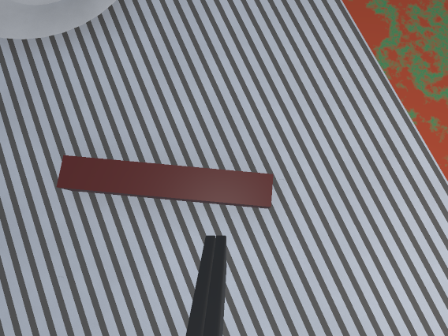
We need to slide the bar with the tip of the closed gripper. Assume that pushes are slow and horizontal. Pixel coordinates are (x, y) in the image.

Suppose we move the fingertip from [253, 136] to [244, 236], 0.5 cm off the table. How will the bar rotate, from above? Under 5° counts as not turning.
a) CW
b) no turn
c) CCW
a

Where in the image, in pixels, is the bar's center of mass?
[168, 182]

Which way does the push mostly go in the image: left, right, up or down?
down
